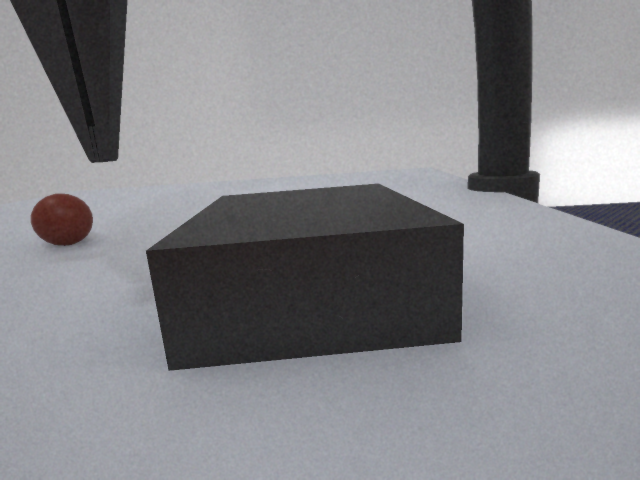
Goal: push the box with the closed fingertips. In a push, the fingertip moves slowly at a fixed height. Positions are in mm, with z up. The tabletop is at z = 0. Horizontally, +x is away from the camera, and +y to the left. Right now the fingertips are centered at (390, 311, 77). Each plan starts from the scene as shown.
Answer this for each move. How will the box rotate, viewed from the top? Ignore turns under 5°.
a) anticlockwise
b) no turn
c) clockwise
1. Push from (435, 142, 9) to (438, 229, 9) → a
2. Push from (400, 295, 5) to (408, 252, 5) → b
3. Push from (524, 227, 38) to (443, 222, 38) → b
